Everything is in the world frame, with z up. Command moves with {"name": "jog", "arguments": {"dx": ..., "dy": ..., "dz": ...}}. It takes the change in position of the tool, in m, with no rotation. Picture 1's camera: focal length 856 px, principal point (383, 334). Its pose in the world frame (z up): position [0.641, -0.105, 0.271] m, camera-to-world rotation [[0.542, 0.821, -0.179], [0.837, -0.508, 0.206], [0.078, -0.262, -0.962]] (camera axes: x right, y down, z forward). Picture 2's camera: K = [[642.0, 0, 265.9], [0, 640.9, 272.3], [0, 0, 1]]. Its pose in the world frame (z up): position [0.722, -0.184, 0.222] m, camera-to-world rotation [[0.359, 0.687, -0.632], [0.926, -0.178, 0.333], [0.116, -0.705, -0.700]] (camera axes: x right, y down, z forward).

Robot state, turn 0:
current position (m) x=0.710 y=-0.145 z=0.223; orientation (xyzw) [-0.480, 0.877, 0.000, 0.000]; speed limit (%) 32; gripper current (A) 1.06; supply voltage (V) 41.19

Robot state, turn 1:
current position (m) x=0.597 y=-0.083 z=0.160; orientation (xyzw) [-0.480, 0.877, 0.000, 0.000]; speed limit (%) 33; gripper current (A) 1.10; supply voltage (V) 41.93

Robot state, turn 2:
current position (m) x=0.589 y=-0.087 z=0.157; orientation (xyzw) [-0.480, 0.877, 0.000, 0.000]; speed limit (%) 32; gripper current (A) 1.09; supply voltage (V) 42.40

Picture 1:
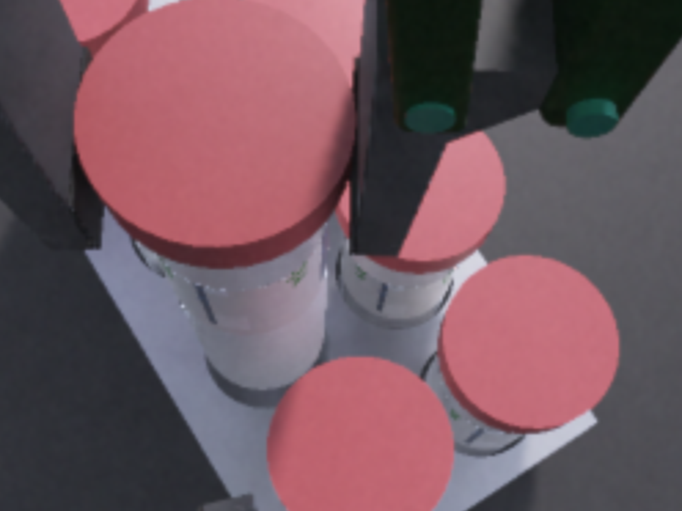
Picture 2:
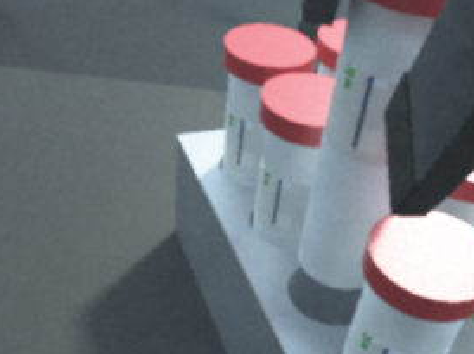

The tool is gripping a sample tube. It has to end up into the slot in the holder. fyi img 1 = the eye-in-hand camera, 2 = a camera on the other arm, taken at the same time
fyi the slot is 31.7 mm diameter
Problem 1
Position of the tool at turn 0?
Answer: x=0.710 y=-0.145 z=0.223
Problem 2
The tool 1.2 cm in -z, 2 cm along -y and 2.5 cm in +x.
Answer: {"name": "jog", "arguments": {"dx": 0.025, "dy": -0.020, "dz": -0.012}}
